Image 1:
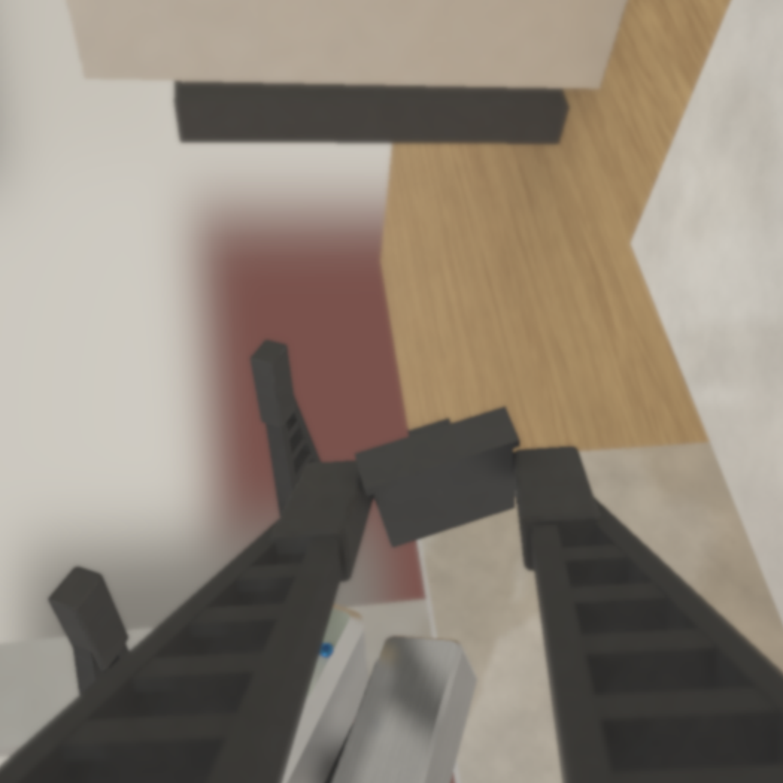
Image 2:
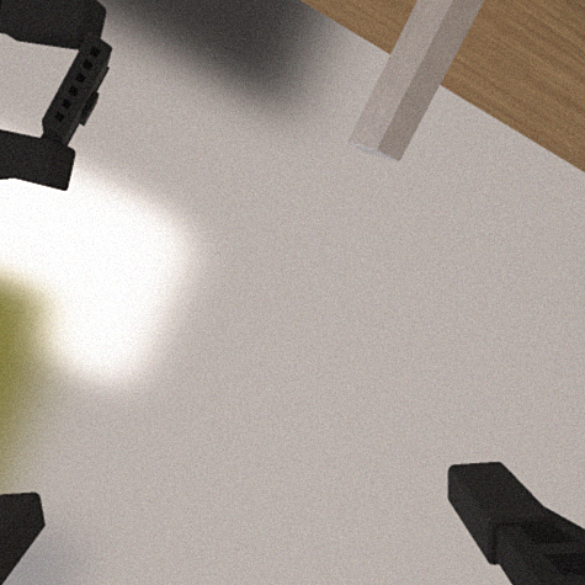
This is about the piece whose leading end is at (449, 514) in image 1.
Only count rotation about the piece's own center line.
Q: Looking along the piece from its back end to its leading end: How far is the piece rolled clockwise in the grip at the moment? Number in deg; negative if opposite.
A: -16
